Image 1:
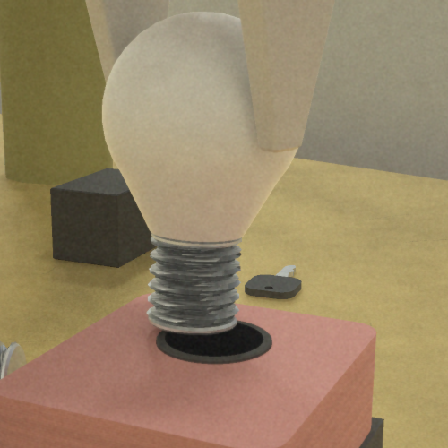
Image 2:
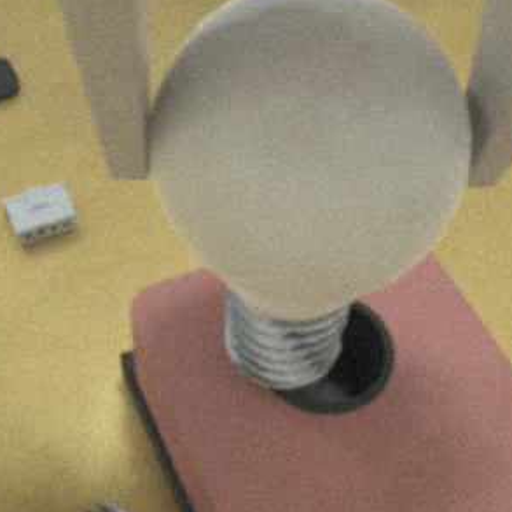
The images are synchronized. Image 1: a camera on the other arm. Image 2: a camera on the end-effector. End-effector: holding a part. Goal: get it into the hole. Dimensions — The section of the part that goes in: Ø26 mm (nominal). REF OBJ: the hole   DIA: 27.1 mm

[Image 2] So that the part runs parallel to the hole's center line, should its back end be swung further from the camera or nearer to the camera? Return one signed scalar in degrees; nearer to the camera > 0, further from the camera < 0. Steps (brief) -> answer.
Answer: If it were straight, the part would be seen about 31° from end-on
It's seen about 35° from end-on
Its back end leans 35 - 31 = 4° further from the camera, so its leading end points nearer to the camera
=> 4
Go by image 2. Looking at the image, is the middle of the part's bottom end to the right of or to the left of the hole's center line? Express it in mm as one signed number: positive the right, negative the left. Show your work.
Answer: Leading end at [282, 342], hole at [326, 348]
Gap along the axis ≈ 1.5 mm
Pushed straight in, it lands at [281, 345]
Its miss has a component of 43.9 px to the left
Scale that way ≈ 4.46 px/mm
Offset = 43.9 / 4.46 = 9.8 mm
=> -9.8
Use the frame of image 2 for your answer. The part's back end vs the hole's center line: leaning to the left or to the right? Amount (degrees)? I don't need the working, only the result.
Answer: left, 2°
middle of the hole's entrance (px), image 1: [214, 337]
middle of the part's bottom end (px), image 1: [192, 322]
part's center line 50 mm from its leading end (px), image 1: [201, 144]
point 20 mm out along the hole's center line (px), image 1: [214, 267]
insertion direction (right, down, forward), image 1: [-0.01, 0.96, 0.28]
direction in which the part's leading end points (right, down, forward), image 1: [-0.05, 0.97, 0.22]
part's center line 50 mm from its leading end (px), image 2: [305, 177]
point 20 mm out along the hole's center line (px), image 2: [340, 299]
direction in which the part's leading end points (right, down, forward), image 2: [0.03, 0.75, 0.66]
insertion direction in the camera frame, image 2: [0.01, 0.69, 0.72]
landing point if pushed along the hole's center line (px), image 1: [192, 327]
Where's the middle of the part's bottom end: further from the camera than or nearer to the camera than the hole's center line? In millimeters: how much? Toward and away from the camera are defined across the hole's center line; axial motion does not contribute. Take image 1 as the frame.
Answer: further, 8.0 mm
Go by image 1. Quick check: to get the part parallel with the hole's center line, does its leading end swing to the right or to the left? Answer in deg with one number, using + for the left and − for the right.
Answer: -3
